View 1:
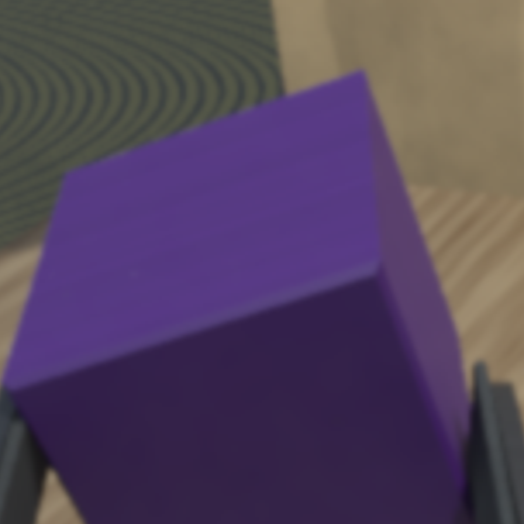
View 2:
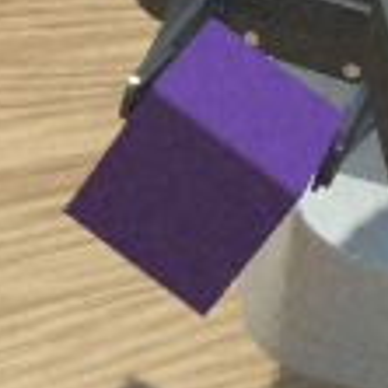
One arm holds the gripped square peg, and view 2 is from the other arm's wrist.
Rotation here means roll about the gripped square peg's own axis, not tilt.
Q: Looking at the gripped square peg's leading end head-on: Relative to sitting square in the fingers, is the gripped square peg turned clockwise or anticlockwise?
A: clockwise
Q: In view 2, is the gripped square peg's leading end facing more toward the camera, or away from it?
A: toward
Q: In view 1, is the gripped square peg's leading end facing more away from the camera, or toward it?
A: away
